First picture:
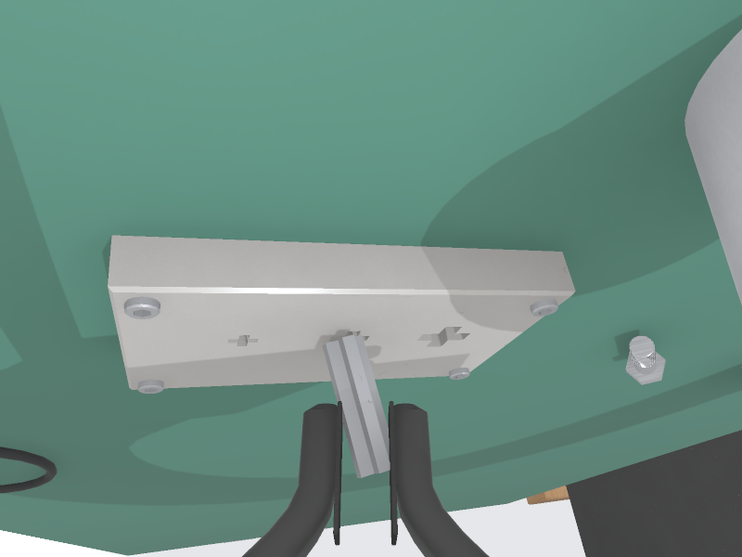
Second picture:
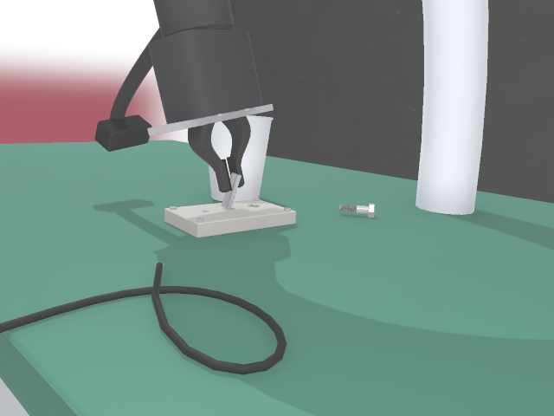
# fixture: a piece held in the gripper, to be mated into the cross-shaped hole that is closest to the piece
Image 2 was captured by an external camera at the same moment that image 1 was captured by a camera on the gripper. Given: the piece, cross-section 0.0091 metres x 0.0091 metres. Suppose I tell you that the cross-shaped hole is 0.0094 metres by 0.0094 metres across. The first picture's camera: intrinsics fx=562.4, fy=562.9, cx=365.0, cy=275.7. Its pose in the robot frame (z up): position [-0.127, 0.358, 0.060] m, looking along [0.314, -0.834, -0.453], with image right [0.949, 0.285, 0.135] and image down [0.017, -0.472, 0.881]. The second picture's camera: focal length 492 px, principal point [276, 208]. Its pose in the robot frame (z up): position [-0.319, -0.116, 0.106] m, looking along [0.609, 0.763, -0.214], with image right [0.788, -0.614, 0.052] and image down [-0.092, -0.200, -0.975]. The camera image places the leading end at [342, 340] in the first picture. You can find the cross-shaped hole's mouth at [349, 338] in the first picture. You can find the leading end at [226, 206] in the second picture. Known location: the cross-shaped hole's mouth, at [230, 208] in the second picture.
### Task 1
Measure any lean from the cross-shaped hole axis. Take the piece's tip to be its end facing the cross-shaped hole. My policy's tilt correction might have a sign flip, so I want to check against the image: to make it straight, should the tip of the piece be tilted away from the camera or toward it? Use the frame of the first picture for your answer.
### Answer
The tip should be tilted away from the camera.

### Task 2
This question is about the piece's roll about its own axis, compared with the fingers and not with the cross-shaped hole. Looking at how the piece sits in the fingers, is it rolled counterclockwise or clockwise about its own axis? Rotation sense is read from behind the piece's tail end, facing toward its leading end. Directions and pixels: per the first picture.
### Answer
clockwise

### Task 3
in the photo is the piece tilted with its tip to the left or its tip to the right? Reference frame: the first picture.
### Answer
left

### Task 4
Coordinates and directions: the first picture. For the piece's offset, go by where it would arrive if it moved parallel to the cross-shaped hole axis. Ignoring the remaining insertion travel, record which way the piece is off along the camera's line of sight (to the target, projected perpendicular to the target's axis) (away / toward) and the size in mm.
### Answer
Toward, 3 mm

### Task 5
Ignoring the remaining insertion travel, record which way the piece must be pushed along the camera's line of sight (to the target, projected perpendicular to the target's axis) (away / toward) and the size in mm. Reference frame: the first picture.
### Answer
Away, 3 mm

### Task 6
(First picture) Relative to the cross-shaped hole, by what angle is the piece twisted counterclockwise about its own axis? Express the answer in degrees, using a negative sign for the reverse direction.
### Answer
-1

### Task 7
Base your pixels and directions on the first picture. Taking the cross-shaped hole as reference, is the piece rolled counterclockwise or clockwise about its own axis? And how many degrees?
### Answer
clockwise, 1°

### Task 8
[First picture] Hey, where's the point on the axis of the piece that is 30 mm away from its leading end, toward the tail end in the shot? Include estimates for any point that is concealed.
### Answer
[378, 471]

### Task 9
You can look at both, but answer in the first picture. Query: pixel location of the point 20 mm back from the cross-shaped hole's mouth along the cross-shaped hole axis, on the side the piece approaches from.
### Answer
[360, 422]

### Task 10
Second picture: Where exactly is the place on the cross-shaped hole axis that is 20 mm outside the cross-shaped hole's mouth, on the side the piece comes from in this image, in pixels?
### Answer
[230, 185]

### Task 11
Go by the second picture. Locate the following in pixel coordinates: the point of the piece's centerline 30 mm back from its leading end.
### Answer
[236, 174]

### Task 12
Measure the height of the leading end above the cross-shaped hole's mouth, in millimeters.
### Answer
1 mm

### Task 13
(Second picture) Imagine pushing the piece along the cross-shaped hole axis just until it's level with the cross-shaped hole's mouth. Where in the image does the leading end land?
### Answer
[226, 208]

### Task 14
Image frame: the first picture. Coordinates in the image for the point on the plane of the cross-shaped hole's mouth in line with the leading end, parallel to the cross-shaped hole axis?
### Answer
[341, 334]
